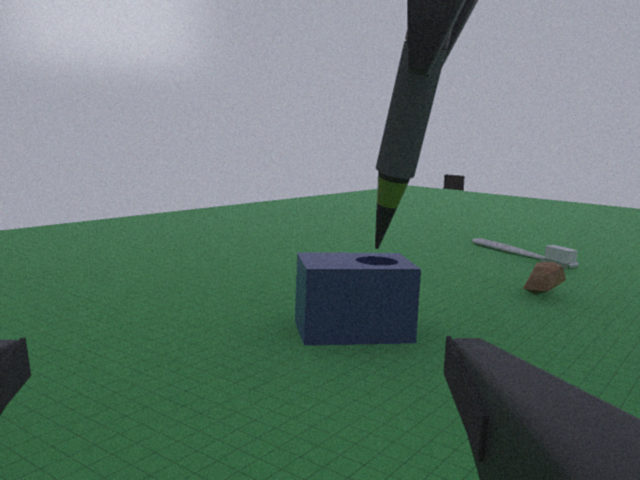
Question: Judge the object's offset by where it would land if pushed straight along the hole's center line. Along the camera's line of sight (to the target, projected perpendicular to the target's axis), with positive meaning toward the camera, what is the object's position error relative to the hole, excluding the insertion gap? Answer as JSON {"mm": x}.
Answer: {"mm": 8.5}
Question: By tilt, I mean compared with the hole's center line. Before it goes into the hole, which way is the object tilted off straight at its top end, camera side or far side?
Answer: Camera side
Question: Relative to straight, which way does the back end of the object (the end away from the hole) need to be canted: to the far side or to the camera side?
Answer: Far side
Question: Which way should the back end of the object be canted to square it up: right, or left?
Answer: It should be canted left.
